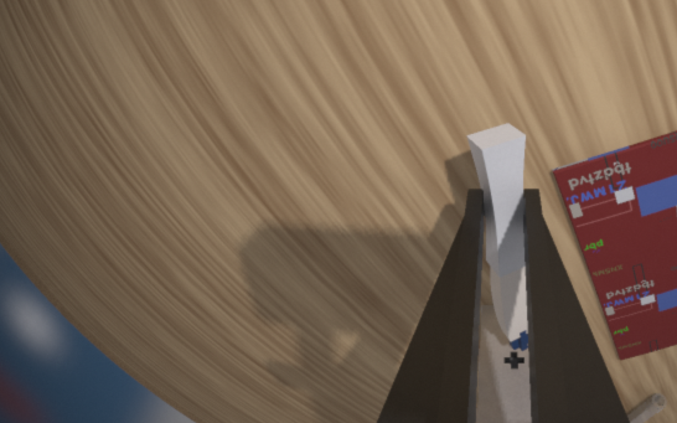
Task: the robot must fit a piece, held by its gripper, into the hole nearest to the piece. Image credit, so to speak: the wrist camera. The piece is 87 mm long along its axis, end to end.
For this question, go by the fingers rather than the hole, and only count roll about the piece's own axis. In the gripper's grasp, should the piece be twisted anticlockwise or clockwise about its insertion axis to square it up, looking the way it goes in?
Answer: Clockwise
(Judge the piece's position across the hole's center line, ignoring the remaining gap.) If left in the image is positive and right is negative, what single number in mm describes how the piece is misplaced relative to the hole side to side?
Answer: -2 mm
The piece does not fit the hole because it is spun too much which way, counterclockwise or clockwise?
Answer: counterclockwise
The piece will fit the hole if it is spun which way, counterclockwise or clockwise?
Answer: clockwise
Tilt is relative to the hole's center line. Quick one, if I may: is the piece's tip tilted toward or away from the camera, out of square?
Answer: Toward
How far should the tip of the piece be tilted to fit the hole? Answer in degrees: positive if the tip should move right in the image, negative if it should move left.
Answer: -6°
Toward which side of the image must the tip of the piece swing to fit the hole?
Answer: Left
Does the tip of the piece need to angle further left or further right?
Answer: Further left
